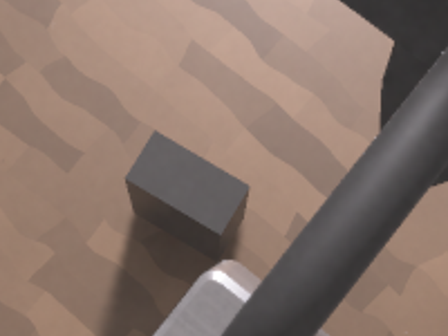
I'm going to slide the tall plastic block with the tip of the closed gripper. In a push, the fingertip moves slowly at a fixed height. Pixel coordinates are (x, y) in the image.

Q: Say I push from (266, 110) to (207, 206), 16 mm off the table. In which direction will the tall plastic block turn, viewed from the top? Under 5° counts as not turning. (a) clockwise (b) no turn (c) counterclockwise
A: a

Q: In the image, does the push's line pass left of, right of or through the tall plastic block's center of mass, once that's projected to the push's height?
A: Right of it

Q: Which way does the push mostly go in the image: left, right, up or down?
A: down
